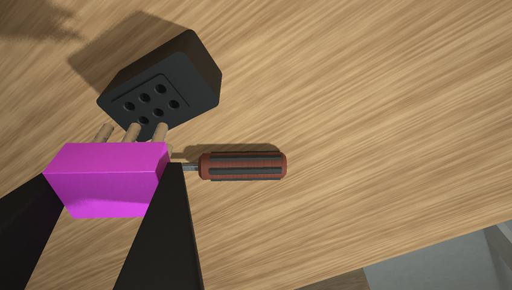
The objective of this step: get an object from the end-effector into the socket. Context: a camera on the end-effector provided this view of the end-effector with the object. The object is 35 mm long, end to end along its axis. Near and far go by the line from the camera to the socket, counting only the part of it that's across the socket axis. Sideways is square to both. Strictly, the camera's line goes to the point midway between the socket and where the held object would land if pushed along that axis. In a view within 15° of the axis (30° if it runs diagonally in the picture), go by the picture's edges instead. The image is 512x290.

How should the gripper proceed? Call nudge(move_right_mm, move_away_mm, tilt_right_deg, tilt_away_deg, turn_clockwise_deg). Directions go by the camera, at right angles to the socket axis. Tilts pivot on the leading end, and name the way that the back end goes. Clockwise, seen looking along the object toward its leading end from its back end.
nudge(-1.2, 12.8, 1, 0, -29)
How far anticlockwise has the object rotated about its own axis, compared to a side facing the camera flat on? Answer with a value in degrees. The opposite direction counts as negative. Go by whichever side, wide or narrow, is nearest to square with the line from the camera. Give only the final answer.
32
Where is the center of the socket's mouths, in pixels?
(151, 105)
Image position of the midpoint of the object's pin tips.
(139, 137)
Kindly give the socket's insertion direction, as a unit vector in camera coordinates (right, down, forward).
[-0.04, -0.64, 0.76]
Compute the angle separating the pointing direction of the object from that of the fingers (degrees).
0°
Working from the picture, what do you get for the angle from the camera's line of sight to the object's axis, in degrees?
42°
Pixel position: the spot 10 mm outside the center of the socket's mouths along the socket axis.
(147, 115)
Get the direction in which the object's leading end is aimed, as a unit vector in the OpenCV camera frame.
[-0.04, -0.63, 0.77]
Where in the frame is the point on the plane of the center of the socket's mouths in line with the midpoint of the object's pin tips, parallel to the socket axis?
(160, 90)
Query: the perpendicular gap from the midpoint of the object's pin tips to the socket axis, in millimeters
12.9 mm
